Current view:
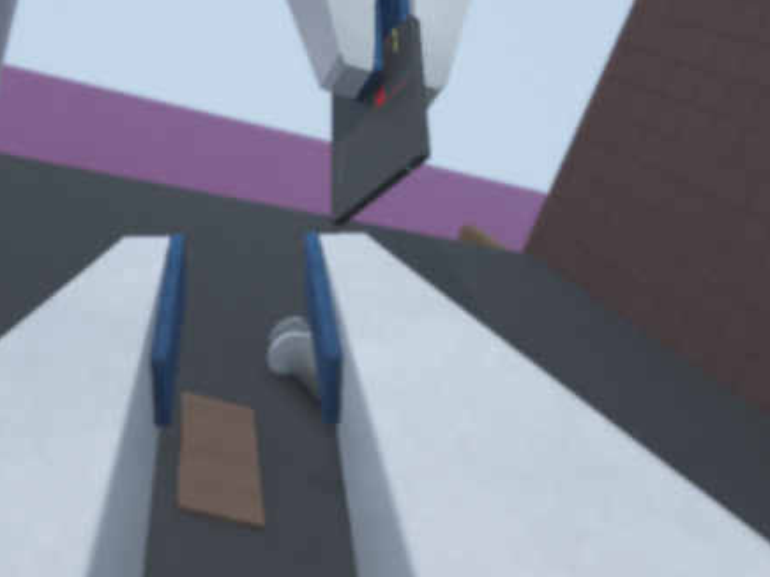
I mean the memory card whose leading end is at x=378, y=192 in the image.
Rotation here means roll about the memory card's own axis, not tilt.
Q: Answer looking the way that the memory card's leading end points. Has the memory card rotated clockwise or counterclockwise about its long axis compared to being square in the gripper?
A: counterclockwise
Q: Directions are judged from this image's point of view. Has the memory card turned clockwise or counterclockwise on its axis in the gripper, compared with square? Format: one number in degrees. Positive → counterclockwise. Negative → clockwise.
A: -14
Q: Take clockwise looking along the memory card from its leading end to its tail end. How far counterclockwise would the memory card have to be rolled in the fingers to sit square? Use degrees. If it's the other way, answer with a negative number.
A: +14
